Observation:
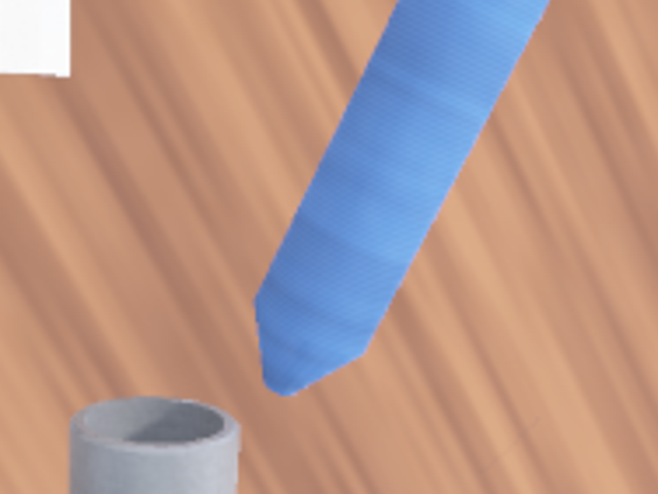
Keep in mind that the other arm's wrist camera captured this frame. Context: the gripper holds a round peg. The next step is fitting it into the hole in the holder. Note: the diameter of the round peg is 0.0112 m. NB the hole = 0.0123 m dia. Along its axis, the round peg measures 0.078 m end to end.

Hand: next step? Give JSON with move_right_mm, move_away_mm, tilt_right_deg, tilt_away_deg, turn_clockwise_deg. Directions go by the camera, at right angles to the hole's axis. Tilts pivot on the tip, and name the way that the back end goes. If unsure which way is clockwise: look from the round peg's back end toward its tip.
{"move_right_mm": -10.9, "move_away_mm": -9.0, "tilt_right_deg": -22, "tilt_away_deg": 2, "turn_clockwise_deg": 0}
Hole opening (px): (154, 420)
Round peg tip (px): (277, 388)
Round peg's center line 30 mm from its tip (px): (430, 84)
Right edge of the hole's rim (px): (224, 423)
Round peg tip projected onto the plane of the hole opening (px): (276, 395)
